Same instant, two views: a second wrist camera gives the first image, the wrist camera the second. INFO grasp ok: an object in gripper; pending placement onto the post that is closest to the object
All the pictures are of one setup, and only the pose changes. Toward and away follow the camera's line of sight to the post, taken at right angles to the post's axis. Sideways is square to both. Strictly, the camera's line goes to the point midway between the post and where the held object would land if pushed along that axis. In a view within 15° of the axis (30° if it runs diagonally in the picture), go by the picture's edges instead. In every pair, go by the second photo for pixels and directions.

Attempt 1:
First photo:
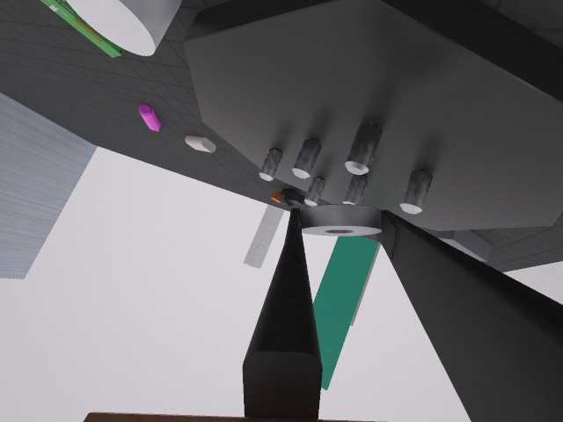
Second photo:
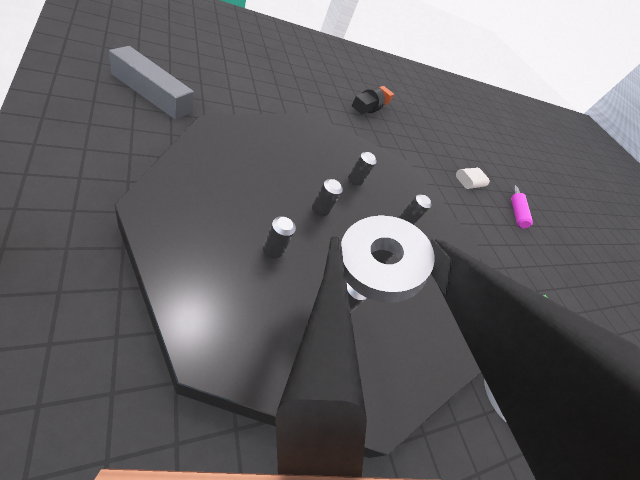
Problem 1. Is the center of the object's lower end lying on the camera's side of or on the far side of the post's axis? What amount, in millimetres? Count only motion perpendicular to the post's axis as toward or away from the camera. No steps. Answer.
far side, 0.1 mm

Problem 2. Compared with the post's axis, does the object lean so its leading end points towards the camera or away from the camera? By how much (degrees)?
away, 14°

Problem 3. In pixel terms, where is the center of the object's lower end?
(383, 262)

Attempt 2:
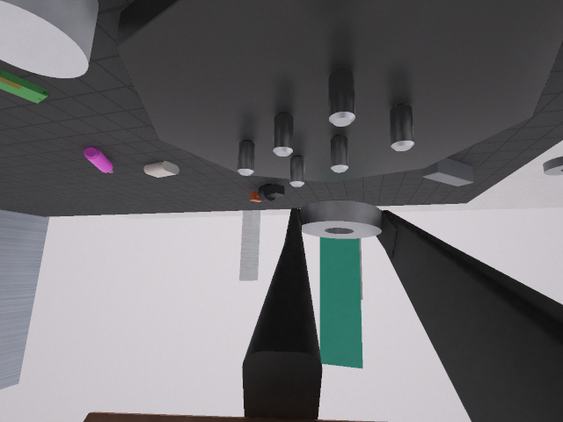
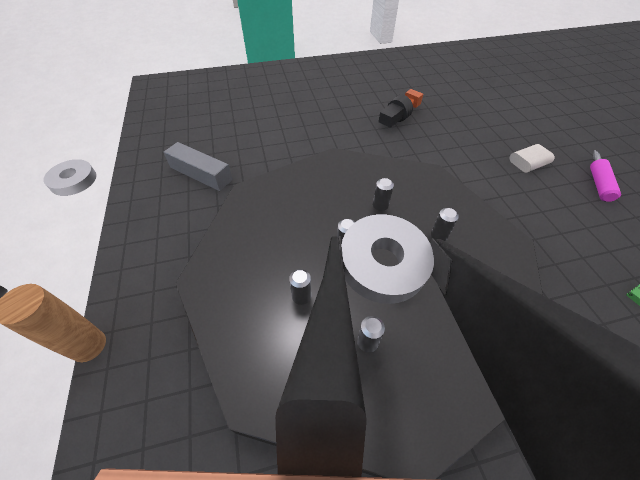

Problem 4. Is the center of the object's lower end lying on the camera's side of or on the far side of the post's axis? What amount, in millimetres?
far side, 11.3 mm

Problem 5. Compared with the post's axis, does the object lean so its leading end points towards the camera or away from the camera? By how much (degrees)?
away, 3°

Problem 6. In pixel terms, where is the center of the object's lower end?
(382, 262)

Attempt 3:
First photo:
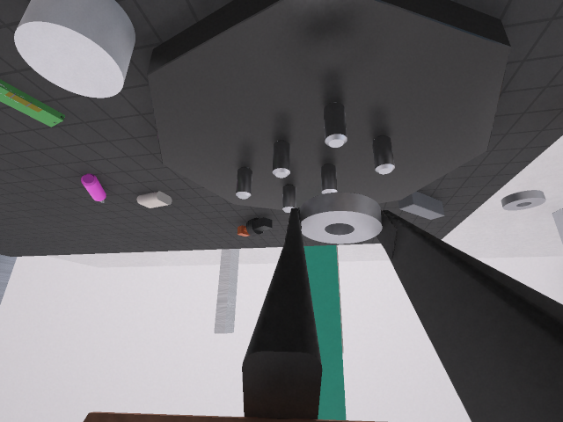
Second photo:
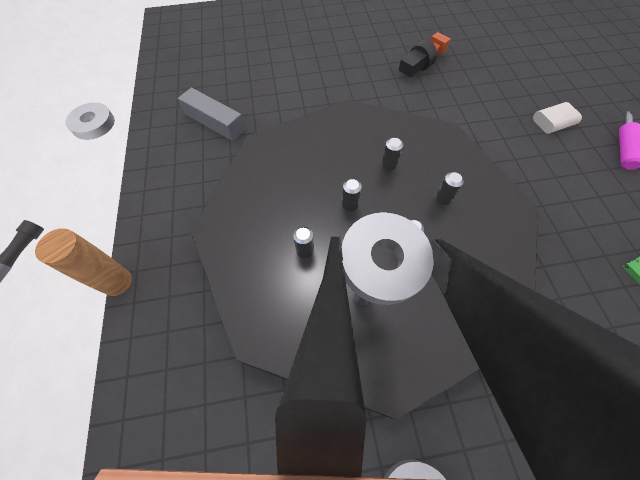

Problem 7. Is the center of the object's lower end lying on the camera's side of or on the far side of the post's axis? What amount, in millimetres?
camera's side, 4.3 mm

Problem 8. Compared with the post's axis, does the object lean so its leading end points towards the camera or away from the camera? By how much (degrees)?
away, 4°

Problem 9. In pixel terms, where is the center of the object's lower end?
(382, 261)
